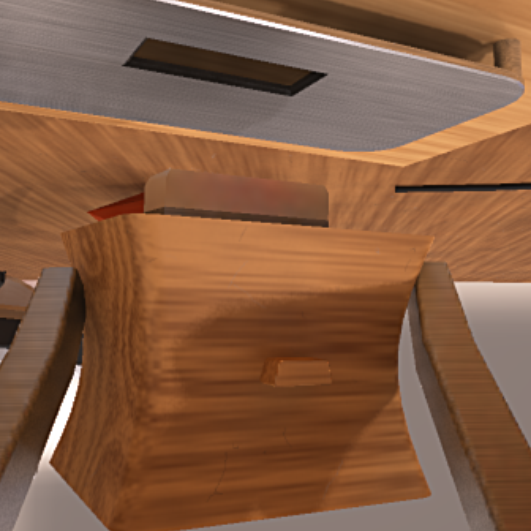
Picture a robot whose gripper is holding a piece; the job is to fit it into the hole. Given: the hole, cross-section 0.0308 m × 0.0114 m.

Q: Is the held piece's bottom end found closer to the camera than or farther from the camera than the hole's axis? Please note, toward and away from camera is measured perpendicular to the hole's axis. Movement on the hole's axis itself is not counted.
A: Farther
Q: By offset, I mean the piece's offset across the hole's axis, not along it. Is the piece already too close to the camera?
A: No
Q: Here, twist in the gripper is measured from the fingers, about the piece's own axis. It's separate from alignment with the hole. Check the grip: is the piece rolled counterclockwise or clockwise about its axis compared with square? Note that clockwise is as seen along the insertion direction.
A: Clockwise
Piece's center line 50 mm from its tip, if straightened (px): [234, 474]
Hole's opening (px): [226, 70]
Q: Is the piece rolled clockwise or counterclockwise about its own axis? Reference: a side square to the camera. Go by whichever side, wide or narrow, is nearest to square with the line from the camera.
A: Clockwise
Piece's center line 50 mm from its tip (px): [229, 470]
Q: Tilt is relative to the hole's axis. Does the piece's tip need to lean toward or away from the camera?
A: It needs to lean away from the camera.
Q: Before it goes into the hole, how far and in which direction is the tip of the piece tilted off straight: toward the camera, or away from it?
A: 4° toward the camera
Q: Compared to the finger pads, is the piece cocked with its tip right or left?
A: Right
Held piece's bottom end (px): [238, 181]
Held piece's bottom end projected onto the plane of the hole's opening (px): [240, 81]
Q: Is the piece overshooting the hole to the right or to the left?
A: right
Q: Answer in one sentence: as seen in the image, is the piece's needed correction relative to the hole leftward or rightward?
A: Its needed correction is leftward.
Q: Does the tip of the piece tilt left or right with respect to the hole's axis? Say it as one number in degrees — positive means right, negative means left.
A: 1
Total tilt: 4°
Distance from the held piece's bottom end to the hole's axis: 6 mm
